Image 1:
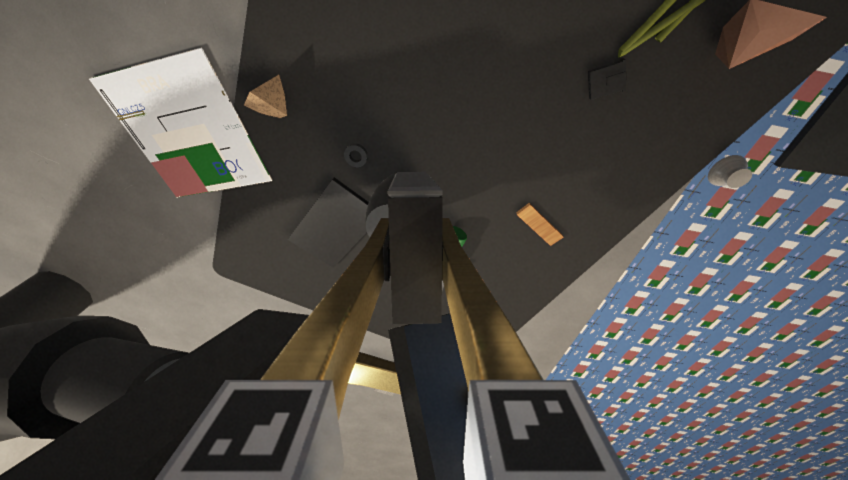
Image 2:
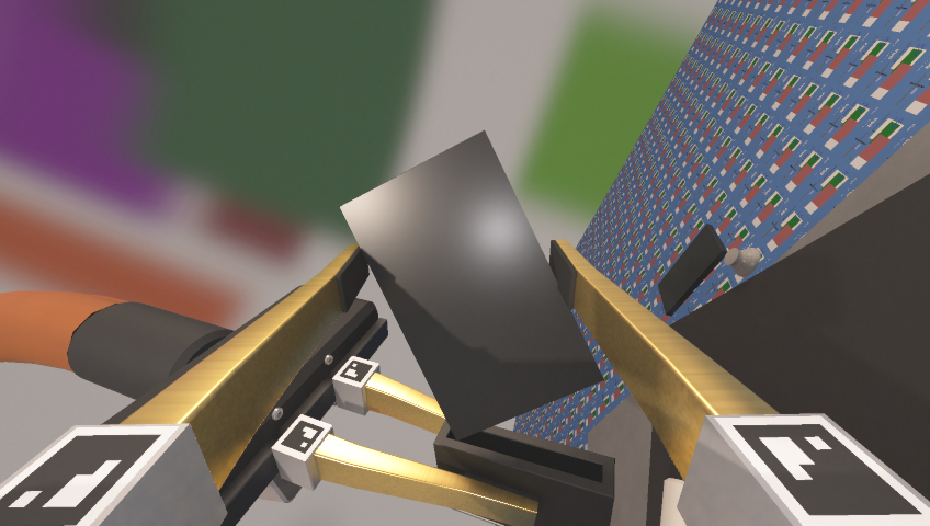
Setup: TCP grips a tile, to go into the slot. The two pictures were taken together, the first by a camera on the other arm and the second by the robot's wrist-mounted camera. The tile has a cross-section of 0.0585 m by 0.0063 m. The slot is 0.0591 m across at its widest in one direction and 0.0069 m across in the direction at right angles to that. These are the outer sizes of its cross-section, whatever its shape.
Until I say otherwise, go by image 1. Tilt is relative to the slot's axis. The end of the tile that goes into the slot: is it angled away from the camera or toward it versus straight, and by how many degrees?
Away from the camera, 29°
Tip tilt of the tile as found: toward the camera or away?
As found, the tip is tilted 29° away from the camera.
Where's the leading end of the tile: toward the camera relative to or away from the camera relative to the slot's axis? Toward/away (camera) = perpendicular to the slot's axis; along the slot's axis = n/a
Away
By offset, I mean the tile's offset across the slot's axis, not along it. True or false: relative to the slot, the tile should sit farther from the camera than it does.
False
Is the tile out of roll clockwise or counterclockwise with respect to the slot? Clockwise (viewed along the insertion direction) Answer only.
Counterclockwise
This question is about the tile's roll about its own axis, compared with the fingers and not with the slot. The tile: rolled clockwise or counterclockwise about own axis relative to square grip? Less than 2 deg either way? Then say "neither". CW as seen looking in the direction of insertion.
Clockwise
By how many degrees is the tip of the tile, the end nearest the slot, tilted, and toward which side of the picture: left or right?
12° to the left
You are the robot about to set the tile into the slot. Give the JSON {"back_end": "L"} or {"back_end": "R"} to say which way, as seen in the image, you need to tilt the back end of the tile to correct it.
{"back_end": "L"}
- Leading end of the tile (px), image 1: (425, 319)
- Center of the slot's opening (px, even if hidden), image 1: (414, 282)
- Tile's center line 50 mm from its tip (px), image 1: (453, 444)
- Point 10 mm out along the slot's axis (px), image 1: (414, 304)
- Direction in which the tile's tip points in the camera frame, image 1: [-0.22, -0.95, 0.22]
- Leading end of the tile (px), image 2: (527, 407)
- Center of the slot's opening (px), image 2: (520, 449)
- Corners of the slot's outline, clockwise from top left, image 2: (453, 423), (602, 464), (601, 482), (446, 437)
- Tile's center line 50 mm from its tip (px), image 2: (469, 287)
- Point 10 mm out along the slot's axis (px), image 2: (520, 431)
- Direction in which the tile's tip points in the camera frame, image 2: [0.44, 0.90, 0.04]
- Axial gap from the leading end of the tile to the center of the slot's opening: 18.5 mm
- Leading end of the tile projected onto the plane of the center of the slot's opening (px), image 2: (527, 441)
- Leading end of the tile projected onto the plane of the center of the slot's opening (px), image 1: (425, 280)
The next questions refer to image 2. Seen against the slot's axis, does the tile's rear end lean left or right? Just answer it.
Left
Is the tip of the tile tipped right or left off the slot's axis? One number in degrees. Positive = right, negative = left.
25
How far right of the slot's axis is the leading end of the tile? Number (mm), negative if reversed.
2.9
